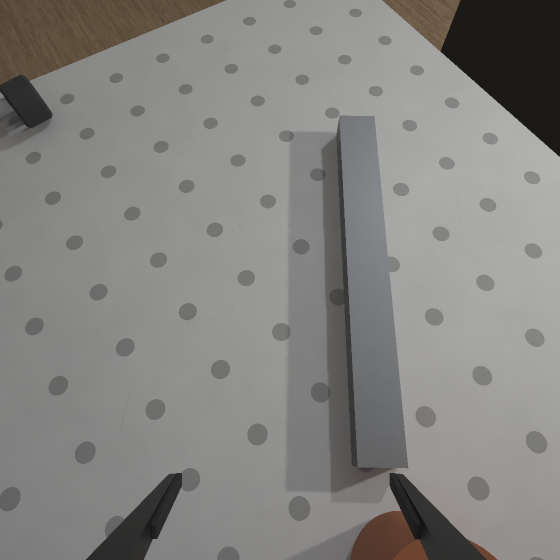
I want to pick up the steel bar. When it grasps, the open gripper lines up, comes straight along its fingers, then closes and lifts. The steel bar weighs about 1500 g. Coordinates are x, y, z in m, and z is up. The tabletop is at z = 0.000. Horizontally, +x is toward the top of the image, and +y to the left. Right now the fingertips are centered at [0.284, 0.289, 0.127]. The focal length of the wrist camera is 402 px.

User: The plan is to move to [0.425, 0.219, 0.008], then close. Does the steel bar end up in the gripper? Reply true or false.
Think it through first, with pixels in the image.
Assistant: Open fingertips: [325, 265] and [424, 265]
Their height above the table: 0.008 m
Way in: clear.
The fingers overlap it by 0.018 m from their tips.
Width at the pads: 0.030 m
Once gripped, the pads press on it head-on.
Weight: about 1500 g
Center of mass: [364, 266]
The pads can hold that.
Answer: true
